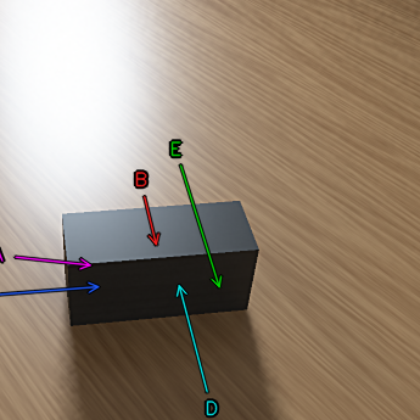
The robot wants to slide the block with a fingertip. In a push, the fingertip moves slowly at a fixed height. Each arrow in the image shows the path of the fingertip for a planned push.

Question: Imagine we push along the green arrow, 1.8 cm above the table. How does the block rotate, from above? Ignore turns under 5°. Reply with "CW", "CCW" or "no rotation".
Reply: CW
